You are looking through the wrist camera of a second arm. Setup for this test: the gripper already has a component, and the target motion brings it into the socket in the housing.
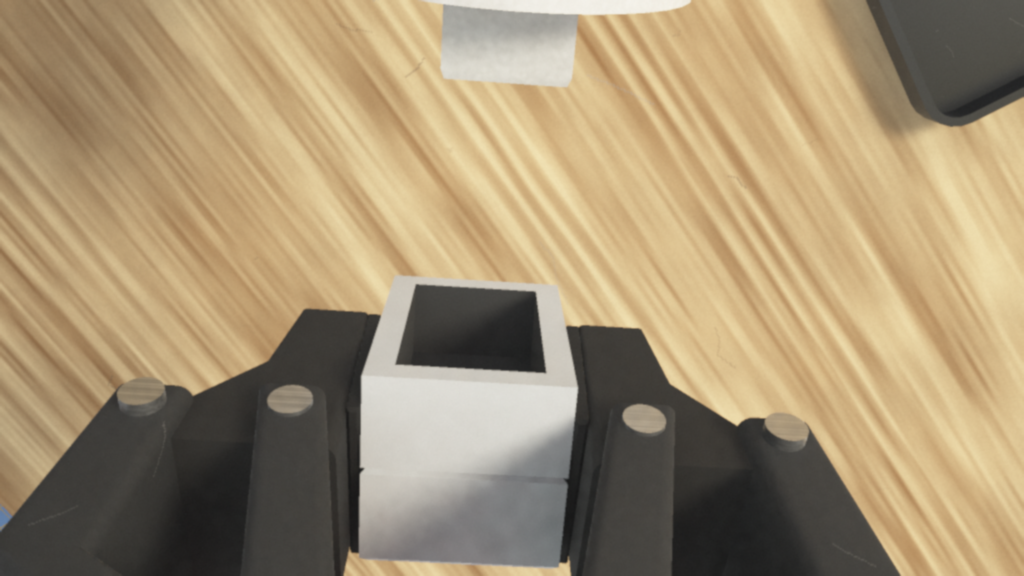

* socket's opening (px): (473, 323)
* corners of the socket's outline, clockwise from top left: (415, 284), (536, 291), (546, 373), (395, 364)
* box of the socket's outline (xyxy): [395, 284, 546, 373]
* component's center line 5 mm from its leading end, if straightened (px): (507, 22)
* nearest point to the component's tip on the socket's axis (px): (488, 74)
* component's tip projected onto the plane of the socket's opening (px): (490, 279)
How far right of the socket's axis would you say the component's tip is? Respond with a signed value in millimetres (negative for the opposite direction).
1.9
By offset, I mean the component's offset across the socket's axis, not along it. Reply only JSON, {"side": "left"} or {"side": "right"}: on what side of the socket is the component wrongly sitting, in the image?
{"side": "right"}
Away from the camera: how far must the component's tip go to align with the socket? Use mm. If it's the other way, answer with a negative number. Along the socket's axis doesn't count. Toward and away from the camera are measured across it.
-17.5
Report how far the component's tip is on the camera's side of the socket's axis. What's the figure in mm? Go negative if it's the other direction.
-17.5
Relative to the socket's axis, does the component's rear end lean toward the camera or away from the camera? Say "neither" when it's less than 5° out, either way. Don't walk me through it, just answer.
toward
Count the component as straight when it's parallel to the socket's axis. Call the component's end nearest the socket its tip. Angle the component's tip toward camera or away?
toward
